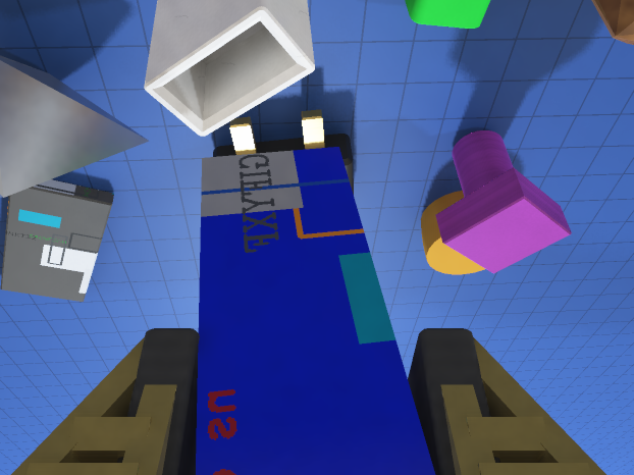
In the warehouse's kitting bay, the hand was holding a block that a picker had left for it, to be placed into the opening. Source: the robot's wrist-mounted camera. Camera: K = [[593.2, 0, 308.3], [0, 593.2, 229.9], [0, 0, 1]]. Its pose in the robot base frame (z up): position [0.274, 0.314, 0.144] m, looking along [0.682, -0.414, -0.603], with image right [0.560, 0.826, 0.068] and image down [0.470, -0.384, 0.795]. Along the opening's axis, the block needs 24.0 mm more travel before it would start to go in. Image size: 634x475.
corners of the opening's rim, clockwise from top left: (162, 90), (260, 25), (297, 67), (202, 125)
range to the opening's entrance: 11.1 cm
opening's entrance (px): (229, 79)
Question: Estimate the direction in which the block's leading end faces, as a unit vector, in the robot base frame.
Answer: [0.13, -0.16, -0.98]
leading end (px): (272, 175)
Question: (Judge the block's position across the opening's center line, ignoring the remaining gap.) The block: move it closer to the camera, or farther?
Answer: Farther
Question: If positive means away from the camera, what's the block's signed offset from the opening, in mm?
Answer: -0.7 mm
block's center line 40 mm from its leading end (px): (302, 397)
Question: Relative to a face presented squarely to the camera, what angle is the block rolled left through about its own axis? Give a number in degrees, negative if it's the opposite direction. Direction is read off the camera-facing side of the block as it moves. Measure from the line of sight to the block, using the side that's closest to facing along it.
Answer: -3
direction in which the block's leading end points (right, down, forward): [-0.12, -0.65, 0.75]
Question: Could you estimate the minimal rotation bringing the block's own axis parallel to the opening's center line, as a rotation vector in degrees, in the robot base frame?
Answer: [9, 8, 0]
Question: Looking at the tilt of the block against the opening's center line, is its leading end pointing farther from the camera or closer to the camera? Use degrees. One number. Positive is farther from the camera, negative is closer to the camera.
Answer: +12
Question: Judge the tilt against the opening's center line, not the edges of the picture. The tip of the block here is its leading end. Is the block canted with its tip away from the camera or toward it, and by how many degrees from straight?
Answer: Tip away from the camera, 12°
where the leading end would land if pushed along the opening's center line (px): (268, 76)
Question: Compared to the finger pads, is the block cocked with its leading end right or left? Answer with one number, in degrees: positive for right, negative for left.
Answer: -7
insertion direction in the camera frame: [-0.07, -0.80, 0.60]
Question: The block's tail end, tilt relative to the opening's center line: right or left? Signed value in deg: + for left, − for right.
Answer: -2
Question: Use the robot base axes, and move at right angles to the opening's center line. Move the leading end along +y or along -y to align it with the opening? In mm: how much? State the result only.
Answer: -y, 6.0 mm
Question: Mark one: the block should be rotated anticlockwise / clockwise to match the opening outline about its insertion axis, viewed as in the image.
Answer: anticlockwise
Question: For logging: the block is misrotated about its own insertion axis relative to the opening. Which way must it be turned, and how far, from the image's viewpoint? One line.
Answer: counterclockwise 34 degrees
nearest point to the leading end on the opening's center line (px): (227, 178)
